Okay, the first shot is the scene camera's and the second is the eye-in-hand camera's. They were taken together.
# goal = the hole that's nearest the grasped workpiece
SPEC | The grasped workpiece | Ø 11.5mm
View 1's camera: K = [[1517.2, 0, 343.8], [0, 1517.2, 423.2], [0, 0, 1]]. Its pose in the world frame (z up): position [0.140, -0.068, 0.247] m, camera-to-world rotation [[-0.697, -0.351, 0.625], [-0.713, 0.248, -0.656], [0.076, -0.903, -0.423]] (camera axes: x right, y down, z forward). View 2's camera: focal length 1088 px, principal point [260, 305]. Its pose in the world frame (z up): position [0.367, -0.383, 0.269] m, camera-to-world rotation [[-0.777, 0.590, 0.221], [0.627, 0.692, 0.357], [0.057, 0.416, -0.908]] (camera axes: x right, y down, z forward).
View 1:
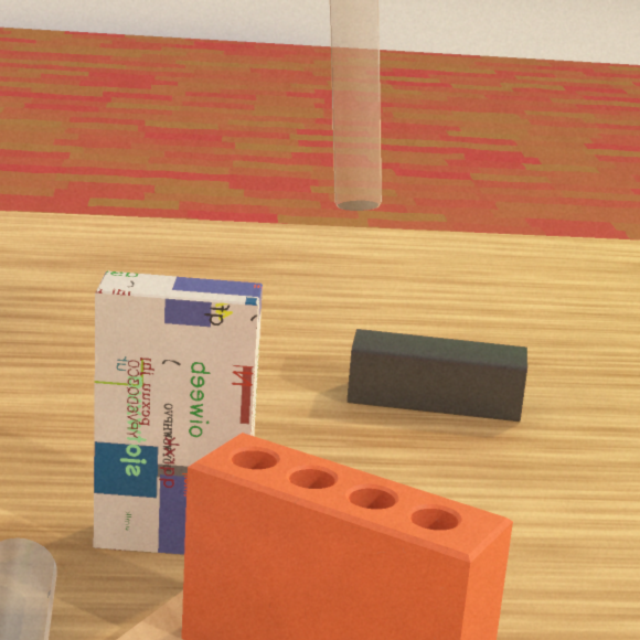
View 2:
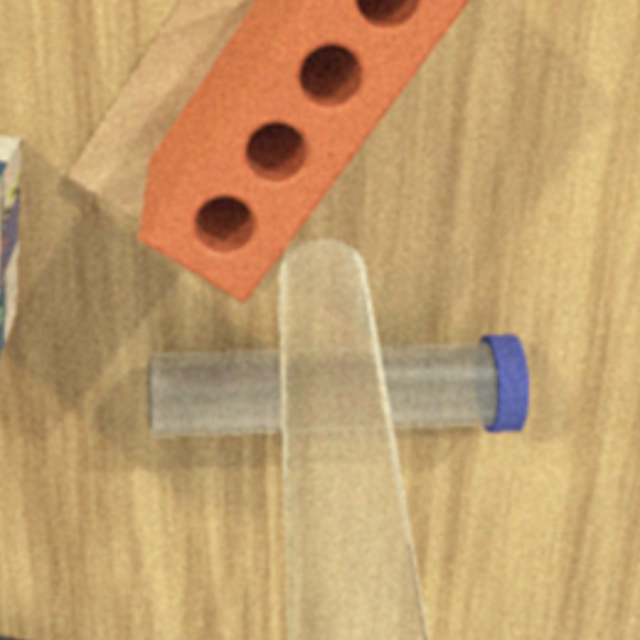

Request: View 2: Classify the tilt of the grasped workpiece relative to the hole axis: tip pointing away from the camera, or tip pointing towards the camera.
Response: Towards
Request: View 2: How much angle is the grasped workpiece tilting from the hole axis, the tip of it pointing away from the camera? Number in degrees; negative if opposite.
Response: -4
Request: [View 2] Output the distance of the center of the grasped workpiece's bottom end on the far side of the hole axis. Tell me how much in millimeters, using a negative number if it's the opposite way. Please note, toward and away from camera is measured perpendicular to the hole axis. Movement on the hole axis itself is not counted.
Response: -5.9
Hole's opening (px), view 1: [312, 476]
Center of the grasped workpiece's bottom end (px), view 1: [358, 205]
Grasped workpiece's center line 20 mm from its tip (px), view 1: [356, 124]
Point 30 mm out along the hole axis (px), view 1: [320, 374]
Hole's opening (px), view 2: [276, 153]
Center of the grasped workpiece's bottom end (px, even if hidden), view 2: [322, 274]
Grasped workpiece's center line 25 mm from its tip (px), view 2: [332, 379]
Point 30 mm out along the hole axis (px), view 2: [288, 204]
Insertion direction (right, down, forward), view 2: [-0.06, -0.42, 0.91]
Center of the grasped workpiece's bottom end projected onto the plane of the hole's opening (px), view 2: [280, 122]
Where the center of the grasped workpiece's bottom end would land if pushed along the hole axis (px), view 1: [335, 478]
